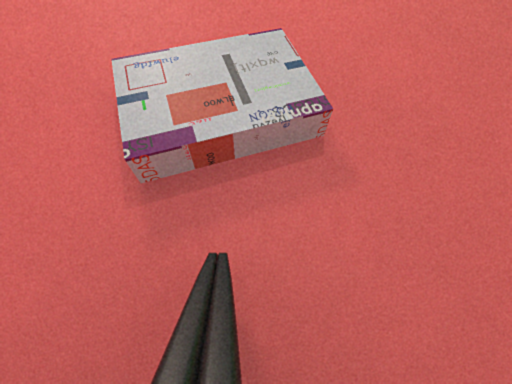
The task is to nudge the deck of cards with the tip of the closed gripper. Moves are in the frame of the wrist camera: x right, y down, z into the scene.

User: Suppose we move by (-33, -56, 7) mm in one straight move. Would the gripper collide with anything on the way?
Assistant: No.
